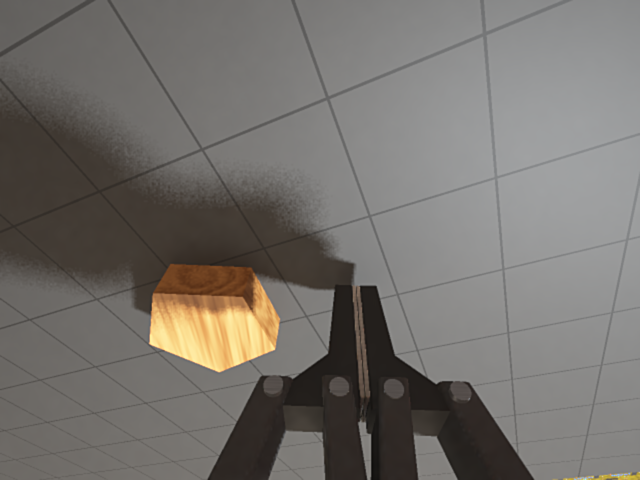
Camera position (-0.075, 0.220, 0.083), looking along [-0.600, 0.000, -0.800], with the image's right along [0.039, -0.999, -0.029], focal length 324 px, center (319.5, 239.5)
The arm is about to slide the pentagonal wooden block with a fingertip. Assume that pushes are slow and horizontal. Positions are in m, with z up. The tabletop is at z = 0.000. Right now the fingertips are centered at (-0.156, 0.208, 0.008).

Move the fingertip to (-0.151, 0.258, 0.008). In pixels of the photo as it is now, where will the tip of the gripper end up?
(202, 281)

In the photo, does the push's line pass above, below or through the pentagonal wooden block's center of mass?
Above it

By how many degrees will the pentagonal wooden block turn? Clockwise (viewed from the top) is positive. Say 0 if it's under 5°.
-44
